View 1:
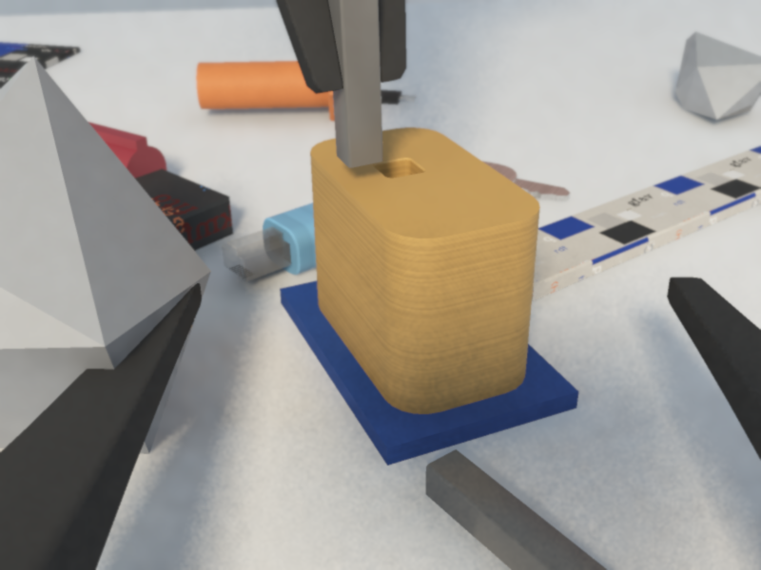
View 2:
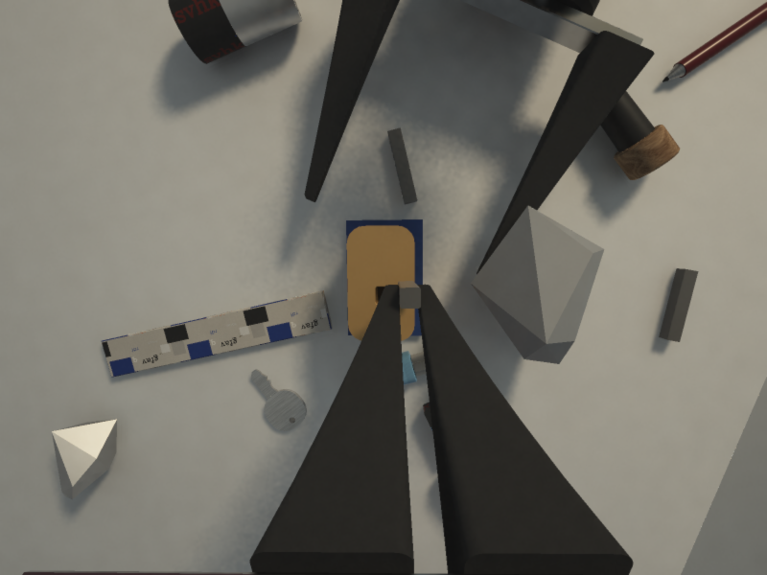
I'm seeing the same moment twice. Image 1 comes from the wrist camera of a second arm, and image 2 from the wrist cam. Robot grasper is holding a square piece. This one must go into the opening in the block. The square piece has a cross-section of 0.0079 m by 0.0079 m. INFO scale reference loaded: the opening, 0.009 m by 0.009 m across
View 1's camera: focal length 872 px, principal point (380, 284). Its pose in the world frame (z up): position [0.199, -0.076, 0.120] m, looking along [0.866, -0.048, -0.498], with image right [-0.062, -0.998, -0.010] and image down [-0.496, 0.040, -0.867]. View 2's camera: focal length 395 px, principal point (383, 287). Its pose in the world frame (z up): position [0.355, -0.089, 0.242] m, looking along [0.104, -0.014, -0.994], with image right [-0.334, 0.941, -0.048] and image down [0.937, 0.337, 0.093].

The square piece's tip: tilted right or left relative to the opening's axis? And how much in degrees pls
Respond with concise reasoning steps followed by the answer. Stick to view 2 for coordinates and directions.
Tip at (406, 289)
30 mm back along its center line: (408, 295)
If it were straight, that would be at (406, 296)
The difference has a component of 2.2 px right
At about 2.45 px/mm, that's 2.2 / 2.45 = 0.9 mm
Its back end leans asin(0.9 / 30) = 2° that way, so its tip points left
So: Left, 2 degrees
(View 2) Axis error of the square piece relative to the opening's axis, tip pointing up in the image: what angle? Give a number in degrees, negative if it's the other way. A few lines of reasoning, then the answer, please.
Tip at (406, 289)
30 mm back along its center line: (408, 295)
If it were straight, that would be at (406, 296)
The difference has a component of 1.3 px up in the image
At about 2.43 px/mm, that's 1.3 / 2.43 = 0.5 mm
Its back end leans asin(0.5 / 30) = 1° that way, so its tip points down in the image
So: -1
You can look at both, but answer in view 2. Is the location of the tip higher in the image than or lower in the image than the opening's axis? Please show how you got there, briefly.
Tip at (406, 289), opening at (384, 295)
Gap along the axis ≈ 5.4 mm
Pushed straight in, it lands at (405, 288)
Its miss has a component of 7.5 px up in the image
Scale that way ≈ 1.99 px/mm
Offset = 7.5 / 1.99 = 3.8 mm
So: Higher
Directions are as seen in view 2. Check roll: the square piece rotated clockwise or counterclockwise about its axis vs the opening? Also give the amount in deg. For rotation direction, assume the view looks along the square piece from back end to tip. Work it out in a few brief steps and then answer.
Across its tip, its midline runs from (397, 289) to (414, 289)
Matched to the opening, that would run from (397, 289) to (414, 289)
So it's rolled about 0°
So: 0 degrees
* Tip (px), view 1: (359, 158)
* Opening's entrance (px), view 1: (399, 167)
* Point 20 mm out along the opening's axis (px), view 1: (399, 78)
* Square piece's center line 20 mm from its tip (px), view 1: (355, 64)
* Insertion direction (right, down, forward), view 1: [0.01, 0.87, 0.50]
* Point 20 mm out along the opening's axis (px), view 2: (382, 300)
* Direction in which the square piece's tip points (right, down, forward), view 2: [0.02, -0.08, 1.00]
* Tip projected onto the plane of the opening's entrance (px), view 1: (360, 181)
